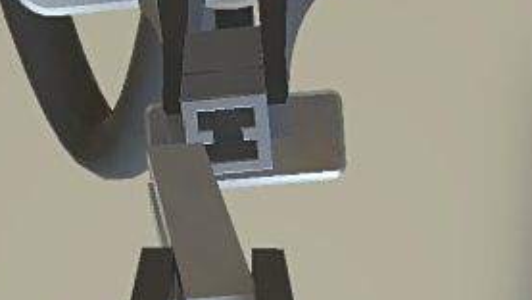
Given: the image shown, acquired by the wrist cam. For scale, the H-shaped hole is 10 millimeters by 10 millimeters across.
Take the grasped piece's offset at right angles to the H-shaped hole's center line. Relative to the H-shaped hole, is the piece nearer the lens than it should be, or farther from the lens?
Nearer
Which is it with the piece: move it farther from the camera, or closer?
Move it farther from the camera, 4.9 mm.
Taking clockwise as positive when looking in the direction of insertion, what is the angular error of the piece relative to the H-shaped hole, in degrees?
7°
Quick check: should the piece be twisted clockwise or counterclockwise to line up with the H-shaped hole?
counterclockwise
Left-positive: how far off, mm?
8.6 mm
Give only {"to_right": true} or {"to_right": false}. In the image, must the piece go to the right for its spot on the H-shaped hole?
{"to_right": true}
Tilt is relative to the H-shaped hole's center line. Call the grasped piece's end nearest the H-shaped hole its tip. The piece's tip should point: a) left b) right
b
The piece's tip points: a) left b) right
a
